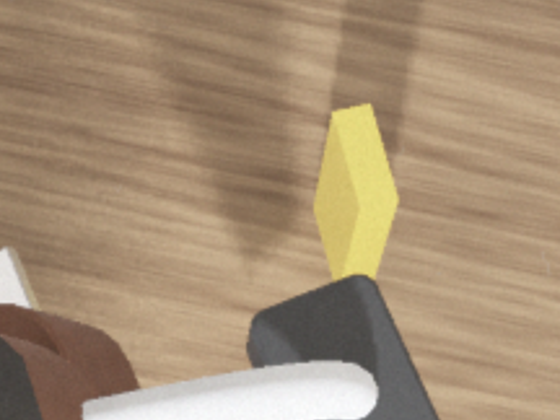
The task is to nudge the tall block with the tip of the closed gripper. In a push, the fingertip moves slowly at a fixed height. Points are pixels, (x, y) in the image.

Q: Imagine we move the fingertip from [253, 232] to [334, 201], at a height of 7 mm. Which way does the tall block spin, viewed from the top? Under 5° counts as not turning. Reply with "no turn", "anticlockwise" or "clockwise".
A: clockwise
